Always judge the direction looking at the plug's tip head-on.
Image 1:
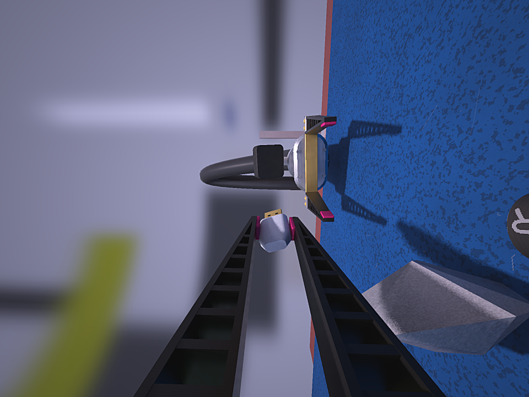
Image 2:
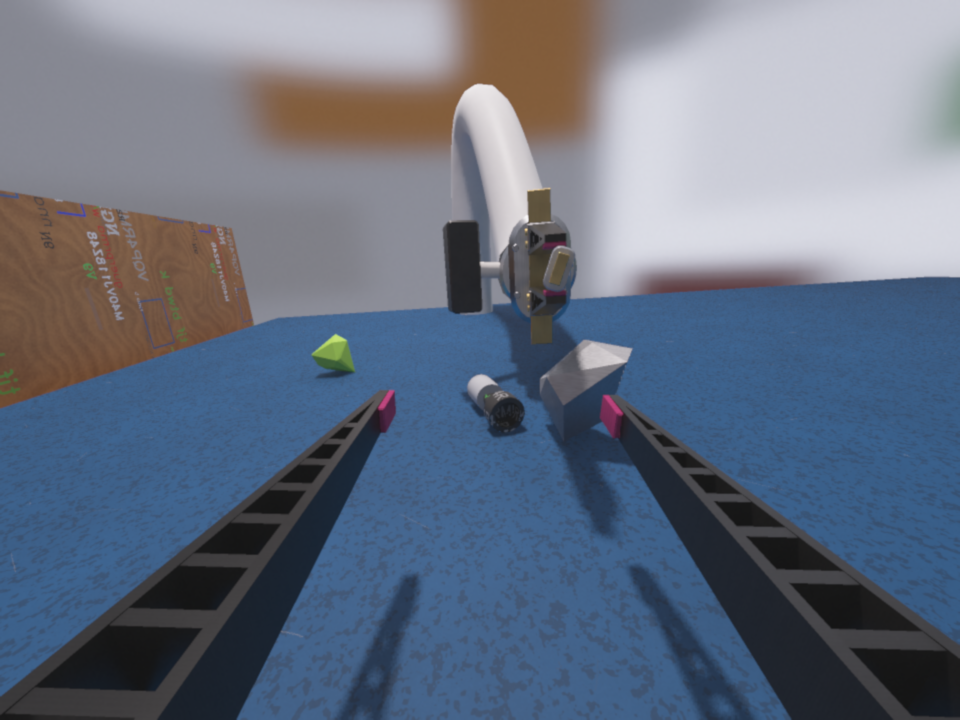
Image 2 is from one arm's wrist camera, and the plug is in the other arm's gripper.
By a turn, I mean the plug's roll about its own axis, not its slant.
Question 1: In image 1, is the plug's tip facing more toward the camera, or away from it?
Away
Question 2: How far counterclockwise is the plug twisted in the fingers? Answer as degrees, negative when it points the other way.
-19
